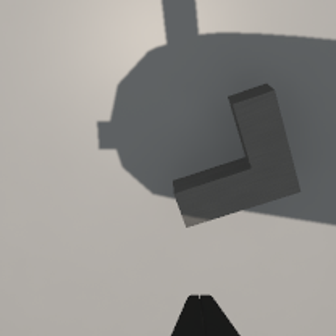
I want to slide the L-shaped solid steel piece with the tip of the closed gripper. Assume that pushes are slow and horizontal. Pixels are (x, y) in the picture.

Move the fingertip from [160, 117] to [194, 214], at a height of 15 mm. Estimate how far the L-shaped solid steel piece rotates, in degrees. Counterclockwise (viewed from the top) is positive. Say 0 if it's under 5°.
25

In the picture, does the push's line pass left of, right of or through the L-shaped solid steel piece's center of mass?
Left of it

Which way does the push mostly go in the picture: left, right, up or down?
down
